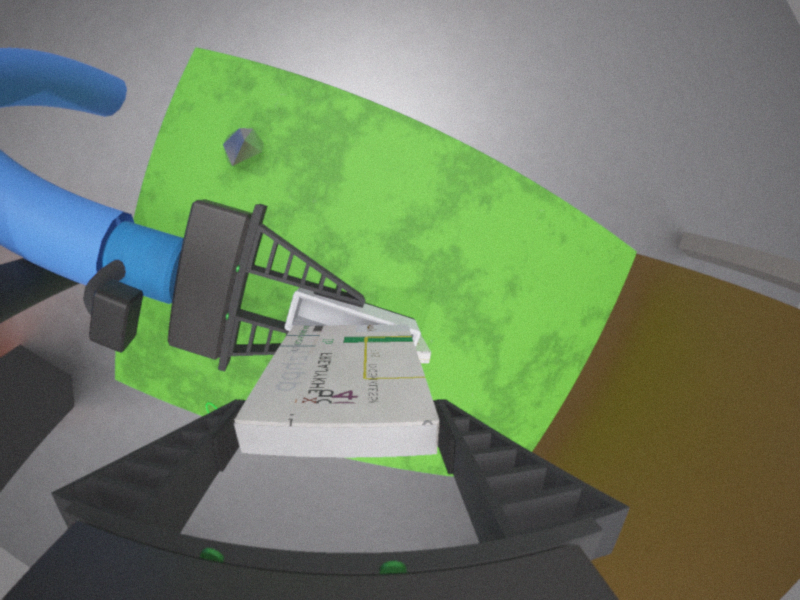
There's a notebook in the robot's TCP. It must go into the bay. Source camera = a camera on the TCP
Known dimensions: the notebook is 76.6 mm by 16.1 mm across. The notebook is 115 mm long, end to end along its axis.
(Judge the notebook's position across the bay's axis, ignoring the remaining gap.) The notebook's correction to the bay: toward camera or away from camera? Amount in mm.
Toward camera, 4 mm.
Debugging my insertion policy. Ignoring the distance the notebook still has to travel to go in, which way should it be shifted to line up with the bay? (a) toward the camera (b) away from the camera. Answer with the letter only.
a
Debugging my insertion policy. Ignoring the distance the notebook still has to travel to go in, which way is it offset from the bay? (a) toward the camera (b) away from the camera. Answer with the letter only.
b
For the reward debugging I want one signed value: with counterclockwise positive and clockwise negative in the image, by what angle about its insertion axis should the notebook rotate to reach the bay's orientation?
-19°
